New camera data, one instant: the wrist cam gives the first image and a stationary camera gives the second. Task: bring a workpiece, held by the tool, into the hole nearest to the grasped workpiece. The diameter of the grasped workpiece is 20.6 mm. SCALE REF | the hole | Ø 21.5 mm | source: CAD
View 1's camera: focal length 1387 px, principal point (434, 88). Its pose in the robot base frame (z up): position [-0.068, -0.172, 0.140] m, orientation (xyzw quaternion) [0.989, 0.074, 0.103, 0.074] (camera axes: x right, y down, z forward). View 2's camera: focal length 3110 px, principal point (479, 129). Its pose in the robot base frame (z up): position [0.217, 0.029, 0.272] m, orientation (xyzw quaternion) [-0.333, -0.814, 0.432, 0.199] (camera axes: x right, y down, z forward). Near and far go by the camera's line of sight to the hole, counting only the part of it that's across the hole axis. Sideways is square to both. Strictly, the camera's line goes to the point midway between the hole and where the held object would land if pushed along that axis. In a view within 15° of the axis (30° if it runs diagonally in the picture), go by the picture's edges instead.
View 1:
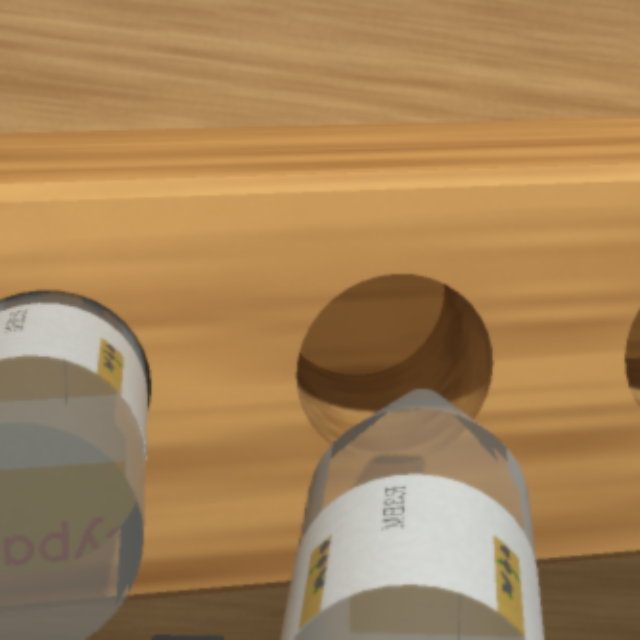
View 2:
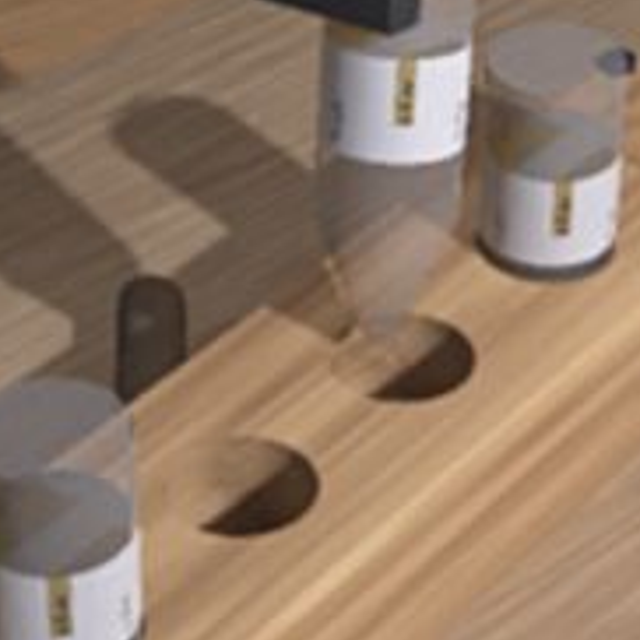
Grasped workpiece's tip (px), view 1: (422, 410)
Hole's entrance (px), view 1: (396, 370)
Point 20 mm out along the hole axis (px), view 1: (431, 446)
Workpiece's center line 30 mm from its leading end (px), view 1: (415, 585)
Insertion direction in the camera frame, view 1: [-0.19, -0.16, 0.97]
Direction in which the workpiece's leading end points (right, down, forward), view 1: [0.01, -0.26, 0.96]
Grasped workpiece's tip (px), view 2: (377, 331)
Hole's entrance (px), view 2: (402, 357)
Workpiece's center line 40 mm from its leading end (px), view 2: (394, 67)
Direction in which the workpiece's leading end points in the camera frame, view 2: [-0.07, 0.94, 0.34]
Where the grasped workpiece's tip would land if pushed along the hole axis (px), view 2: (377, 356)
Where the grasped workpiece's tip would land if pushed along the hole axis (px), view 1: (414, 394)
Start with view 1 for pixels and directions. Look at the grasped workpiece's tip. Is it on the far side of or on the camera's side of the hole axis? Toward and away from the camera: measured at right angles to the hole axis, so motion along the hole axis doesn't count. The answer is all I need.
Far side
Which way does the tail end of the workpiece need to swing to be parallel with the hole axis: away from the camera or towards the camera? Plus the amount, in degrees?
Towards, 1°
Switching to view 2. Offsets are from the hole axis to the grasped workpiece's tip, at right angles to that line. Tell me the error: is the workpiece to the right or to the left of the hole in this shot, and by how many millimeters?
To the left, 3.6 millimeters
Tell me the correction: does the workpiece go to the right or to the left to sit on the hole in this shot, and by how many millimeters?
To the right, 3.6 millimeters
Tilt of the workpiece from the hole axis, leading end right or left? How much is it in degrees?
Left, 2°
